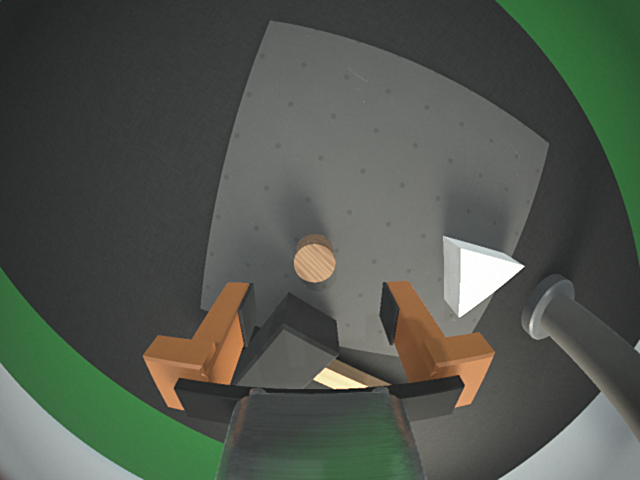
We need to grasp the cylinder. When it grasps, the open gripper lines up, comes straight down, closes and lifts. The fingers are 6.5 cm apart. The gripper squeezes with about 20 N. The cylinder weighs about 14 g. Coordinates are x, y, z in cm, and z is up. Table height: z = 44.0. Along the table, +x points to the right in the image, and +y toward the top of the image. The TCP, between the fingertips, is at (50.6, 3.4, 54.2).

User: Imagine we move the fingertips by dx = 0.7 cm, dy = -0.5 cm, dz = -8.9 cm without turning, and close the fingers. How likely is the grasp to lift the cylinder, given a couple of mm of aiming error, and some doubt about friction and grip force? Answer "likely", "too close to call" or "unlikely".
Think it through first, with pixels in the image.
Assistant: Open fingertips: (286, 251) and (364, 250)
Their height above the table: 1.3 cm
Way in: clear.
The fingers overlap it by 1.5 cm from their tips.
Width at the pads: 3.2 cm
Once gripped, the pads press on it head-on.
Weight: about 14 g
Center of mass: (314, 257), 0.6 cm horizontally from the middle of where it's gripped
The pads can hold that.
Answer: likely

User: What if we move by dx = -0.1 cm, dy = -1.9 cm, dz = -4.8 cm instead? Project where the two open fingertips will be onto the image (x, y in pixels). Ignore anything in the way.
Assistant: (270, 288) and (362, 287)

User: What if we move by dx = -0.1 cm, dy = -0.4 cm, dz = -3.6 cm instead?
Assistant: (265, 278) and (366, 277)
